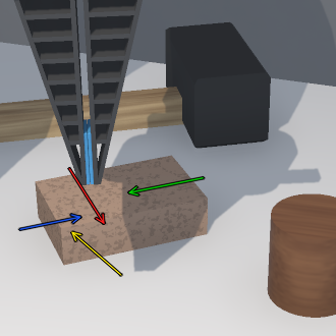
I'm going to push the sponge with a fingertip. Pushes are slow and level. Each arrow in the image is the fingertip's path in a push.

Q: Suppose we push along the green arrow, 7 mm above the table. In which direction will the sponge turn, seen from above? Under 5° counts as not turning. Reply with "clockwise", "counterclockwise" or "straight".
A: counterclockwise
